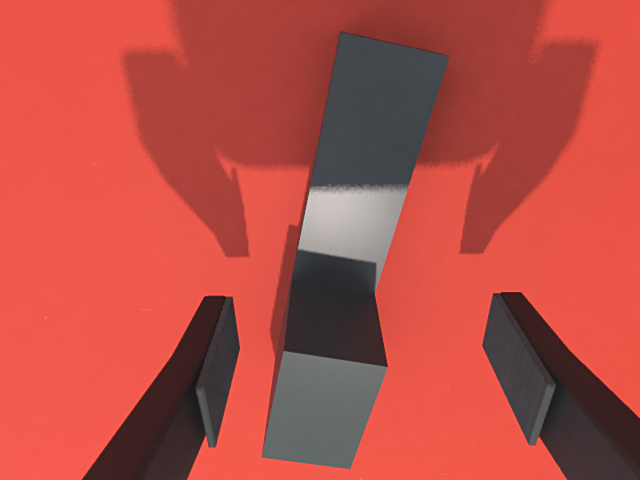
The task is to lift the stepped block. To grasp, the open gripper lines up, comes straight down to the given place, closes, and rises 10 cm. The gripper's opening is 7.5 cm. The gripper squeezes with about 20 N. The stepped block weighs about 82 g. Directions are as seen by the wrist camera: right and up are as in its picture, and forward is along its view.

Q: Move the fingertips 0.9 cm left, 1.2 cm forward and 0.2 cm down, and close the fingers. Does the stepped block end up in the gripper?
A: Yes.
